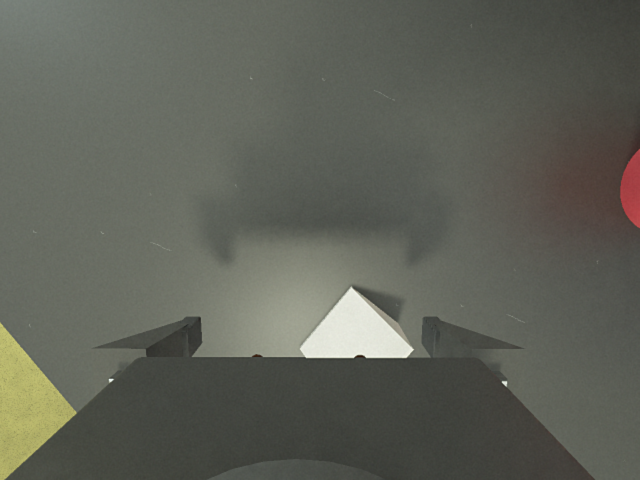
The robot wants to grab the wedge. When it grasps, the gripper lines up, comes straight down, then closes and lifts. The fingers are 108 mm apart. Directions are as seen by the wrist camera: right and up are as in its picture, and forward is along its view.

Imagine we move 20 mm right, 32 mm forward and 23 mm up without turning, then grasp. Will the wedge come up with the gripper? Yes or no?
No

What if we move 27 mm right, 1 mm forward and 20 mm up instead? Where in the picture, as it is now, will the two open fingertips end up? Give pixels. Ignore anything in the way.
(257, 288) and (476, 289)

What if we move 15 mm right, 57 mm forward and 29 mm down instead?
(255, 349) and (417, 349)
